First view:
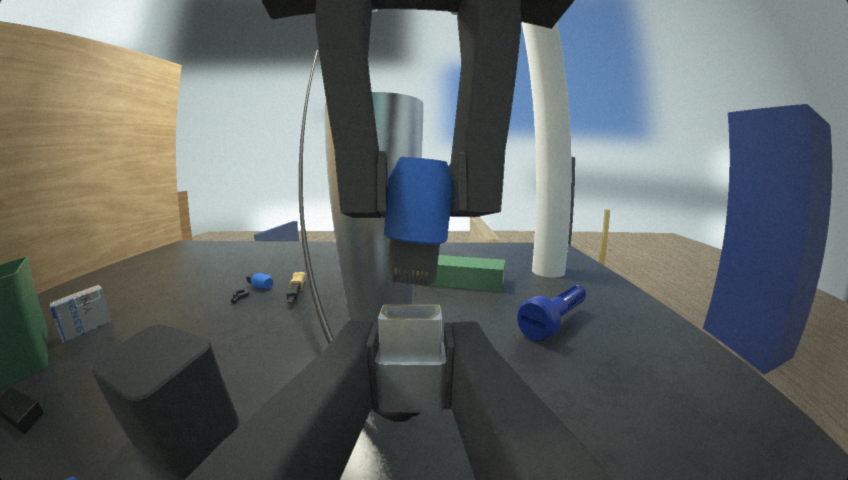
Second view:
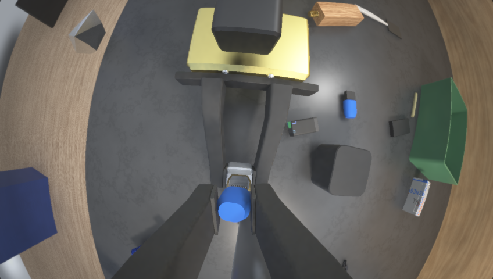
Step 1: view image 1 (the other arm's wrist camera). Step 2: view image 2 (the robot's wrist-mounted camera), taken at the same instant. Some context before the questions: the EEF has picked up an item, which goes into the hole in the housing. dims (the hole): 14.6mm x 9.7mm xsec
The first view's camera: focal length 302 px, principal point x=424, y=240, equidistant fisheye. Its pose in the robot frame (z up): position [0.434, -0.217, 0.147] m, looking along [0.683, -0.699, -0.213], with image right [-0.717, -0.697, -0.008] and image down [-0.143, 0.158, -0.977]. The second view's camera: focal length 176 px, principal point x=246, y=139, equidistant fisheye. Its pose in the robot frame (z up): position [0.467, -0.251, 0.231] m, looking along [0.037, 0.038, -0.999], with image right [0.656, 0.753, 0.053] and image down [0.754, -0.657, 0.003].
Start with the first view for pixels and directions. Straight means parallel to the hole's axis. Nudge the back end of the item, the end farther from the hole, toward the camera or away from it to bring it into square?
Away from it
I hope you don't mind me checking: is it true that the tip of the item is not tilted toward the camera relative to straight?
Yes
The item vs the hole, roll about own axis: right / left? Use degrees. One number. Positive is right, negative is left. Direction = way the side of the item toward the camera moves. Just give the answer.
-3.1
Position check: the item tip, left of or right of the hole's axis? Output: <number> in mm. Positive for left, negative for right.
-0.3
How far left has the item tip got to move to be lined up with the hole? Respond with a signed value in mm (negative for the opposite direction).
0.3
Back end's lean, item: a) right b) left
a
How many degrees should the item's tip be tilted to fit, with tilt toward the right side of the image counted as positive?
5.6°
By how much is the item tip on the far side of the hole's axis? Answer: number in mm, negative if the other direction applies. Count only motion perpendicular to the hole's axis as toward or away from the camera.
3.6
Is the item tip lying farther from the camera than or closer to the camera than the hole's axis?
farther
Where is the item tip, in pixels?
x=411, y=278
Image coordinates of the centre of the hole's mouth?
x=410, y=311
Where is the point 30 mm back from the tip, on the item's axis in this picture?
x=421, y=173
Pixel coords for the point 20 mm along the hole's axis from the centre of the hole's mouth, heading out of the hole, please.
x=410, y=241
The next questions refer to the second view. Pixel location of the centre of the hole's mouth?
x=239, y=182
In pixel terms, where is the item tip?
x=238, y=191
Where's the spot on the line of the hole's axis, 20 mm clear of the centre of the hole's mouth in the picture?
x=239, y=193
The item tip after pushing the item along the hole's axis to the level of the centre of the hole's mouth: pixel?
x=238, y=187
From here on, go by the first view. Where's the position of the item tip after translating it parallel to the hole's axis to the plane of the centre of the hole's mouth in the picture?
x=411, y=307
